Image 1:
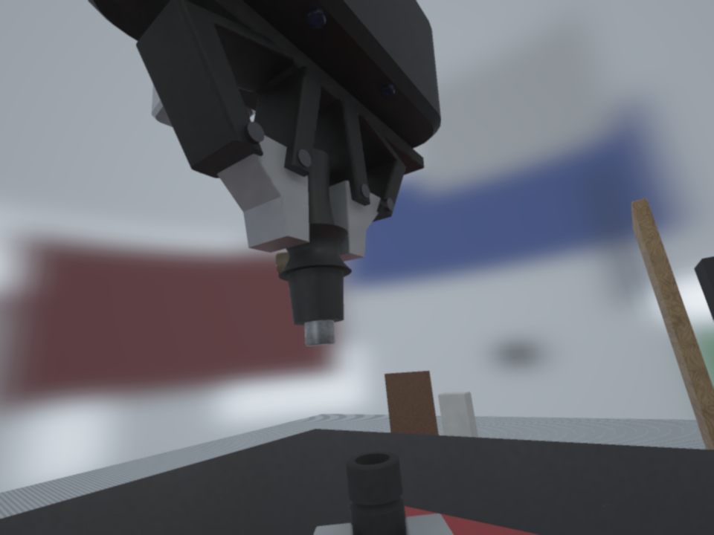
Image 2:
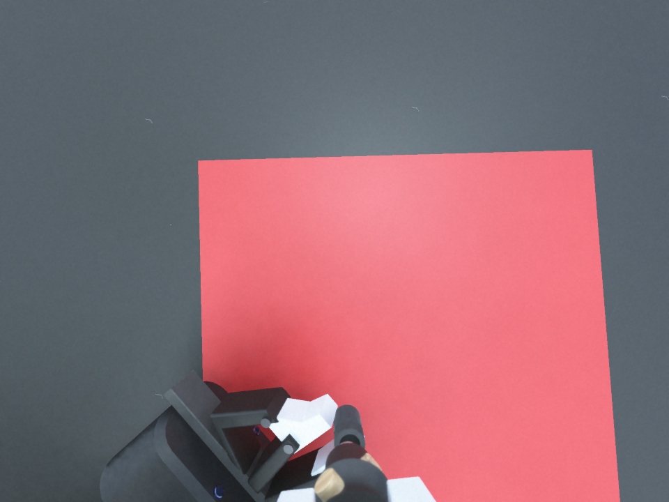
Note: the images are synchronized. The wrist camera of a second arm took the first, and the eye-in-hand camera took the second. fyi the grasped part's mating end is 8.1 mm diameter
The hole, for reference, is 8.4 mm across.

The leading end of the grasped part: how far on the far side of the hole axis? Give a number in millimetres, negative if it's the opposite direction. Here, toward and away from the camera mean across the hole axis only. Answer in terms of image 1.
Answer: 7.2

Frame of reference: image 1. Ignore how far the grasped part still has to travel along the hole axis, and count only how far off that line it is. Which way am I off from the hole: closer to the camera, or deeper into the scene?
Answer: Deeper into the scene.

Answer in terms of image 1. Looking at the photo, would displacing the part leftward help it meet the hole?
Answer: No

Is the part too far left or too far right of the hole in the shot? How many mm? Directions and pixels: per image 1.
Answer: Left, 10.5 mm

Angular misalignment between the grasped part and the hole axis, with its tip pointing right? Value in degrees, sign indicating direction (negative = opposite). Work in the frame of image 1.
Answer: 0
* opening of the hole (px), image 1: (372, 458)
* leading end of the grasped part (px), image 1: (320, 344)
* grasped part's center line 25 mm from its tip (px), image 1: (314, 257)
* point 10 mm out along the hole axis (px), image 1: (367, 413)
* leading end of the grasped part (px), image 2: (347, 454)
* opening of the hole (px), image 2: (349, 444)
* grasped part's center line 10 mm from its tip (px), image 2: (349, 475)
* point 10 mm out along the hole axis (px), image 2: (351, 460)
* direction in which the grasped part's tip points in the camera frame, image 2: [-0.01, 0.04, 1.00]
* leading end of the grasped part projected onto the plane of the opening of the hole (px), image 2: (343, 413)
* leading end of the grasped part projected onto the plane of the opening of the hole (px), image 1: (328, 455)
